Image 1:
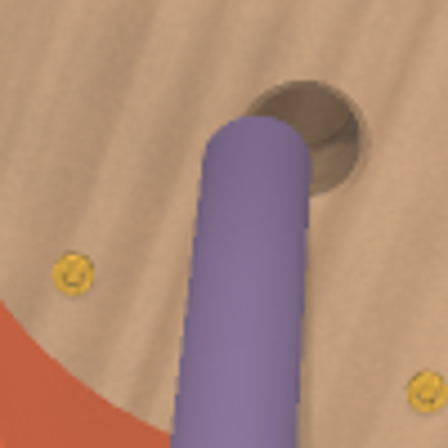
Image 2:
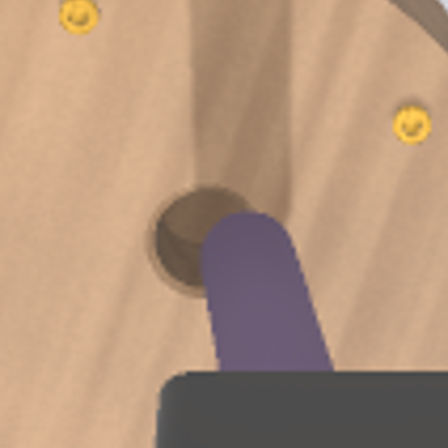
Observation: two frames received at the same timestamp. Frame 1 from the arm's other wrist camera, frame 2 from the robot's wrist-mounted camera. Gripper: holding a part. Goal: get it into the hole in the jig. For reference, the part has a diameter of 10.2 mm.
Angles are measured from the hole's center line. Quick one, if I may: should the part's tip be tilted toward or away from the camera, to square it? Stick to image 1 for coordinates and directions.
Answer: Away
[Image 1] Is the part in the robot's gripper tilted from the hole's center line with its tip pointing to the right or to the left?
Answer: Right
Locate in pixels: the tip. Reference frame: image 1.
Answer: (256, 165)
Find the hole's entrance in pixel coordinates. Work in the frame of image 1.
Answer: (303, 145)
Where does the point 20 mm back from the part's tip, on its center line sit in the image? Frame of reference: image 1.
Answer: (248, 265)
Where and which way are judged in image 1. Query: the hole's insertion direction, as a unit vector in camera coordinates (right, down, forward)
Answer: [0.03, -0.50, 0.87]
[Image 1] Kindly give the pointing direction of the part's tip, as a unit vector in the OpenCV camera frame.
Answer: [0.07, -0.59, 0.81]
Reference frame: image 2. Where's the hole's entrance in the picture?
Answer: (205, 242)
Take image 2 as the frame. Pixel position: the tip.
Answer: (247, 258)
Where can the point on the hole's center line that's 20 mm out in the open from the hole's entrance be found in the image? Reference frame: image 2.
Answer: (206, 306)
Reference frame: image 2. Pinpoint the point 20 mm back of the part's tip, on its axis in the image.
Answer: (259, 303)
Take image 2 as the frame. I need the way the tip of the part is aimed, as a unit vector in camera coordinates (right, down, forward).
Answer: [-0.07, -0.25, 0.96]
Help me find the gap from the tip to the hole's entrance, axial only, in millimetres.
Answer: 5.6
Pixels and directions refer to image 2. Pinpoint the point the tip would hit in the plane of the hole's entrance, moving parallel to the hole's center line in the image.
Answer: (247, 241)
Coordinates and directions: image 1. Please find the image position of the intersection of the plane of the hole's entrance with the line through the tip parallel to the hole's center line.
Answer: (256, 145)
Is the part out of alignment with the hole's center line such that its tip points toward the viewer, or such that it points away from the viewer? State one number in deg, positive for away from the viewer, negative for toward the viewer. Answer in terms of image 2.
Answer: 6.2
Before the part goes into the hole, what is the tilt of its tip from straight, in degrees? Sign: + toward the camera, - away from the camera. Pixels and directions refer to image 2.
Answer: -6.2°
